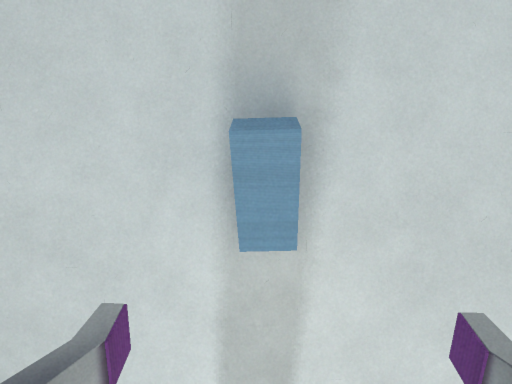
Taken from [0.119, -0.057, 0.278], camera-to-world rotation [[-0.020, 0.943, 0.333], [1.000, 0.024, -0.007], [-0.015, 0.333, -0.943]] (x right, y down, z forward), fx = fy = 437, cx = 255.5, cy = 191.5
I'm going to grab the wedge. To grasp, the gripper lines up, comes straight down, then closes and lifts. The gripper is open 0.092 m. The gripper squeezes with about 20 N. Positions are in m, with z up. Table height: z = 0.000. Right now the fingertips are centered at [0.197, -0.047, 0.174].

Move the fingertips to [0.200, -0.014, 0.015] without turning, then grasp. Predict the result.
A finger hits the wedge on the way in.

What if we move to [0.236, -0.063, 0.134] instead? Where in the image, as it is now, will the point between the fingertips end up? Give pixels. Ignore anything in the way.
[238, 348]

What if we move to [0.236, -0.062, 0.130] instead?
[242, 341]
